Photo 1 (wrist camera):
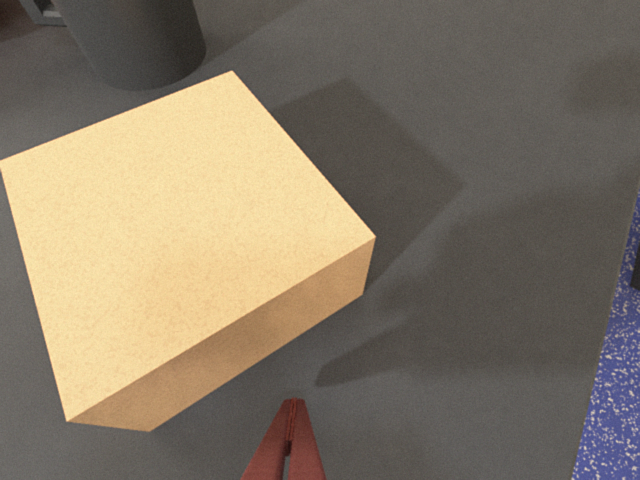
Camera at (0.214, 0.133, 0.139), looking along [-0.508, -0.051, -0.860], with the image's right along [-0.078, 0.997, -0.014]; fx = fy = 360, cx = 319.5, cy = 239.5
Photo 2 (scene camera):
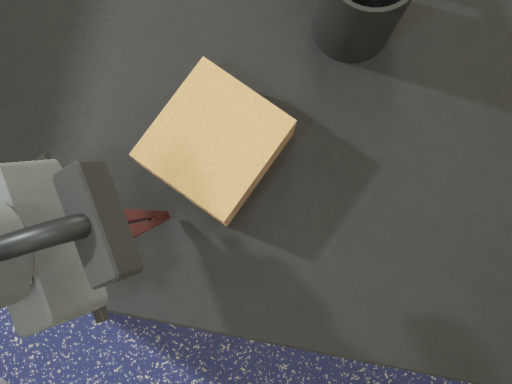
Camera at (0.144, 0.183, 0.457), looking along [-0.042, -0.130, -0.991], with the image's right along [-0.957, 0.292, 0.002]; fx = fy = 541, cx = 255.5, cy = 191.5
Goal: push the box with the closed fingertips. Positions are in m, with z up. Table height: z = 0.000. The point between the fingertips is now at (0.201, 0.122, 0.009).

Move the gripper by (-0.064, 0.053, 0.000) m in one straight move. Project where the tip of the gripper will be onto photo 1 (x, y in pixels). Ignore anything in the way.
(438, 247)

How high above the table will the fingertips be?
0.009 m

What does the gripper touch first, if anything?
Nothing

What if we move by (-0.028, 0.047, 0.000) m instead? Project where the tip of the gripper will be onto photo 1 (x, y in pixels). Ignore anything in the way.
(432, 330)

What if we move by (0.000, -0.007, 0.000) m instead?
(273, 402)

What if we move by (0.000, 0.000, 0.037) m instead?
(283, 386)

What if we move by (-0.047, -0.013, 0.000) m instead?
(274, 272)
